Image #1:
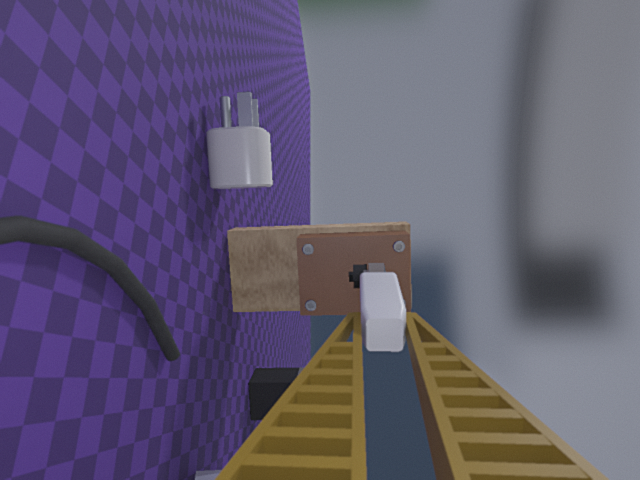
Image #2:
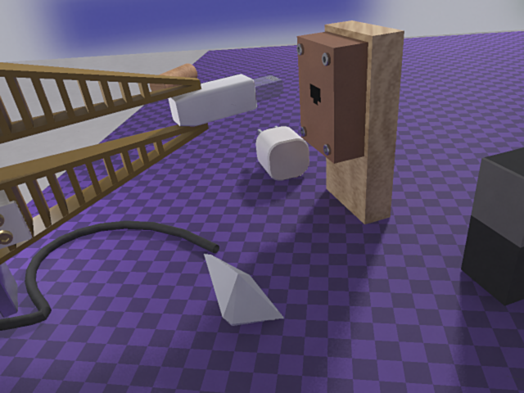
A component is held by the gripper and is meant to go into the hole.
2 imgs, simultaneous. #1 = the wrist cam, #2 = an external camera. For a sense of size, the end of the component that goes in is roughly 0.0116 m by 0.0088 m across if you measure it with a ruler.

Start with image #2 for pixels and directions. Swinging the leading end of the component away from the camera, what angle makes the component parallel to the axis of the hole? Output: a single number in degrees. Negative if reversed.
-7
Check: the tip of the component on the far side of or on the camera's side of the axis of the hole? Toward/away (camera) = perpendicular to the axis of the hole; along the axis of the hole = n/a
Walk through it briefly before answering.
Image #2: leading end at [277, 84], hole at [315, 92]
Image #1: leading end at [376, 275], hole at [360, 276]
Let g be the gap along the axis, d the offset away from image #2's camera, and s the offset downward in image #2
s ≈ -7.4 mm
In image #2 it looks 17.1 mm out along the axis: 0.91 g + 0.41 d + 0.01 s = 17.1
In image #1 it looks 0.6 mm out along the axis: 0.23 g - 0.96 d + 0.17 s = 0.6
Solving: g = 17.8 mm, d = 2.3 mm
Answer: Far side
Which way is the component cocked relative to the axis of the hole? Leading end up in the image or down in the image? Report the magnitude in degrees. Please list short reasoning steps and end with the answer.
Leading end at [277, 84]
50 mm back along its center line: [178, 109]
If it were straight, that would be at [174, 102]
The difference has a component of 7.6 px down in the image
At about 2.31 px/mm, that's 7.6 / 2.31 = 3.3 mm
Its rear end leans asin(3.3 / 50) = 4° that way, so its leading end points up in the image
Answer: Up, 4 deg
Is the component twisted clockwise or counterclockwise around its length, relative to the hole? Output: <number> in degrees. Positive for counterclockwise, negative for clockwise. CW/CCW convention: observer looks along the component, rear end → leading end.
-1
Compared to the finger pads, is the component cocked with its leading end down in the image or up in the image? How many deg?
0 deg
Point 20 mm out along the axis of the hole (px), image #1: [362, 286]
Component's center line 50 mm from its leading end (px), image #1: [384, 332]
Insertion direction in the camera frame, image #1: [0.06, -0.14, 0.99]
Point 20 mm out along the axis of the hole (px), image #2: [277, 100]
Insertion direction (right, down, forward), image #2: [0.94, -0.24, 0.25]
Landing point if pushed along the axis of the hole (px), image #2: [310, 77]
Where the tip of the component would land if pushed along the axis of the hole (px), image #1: [373, 266]
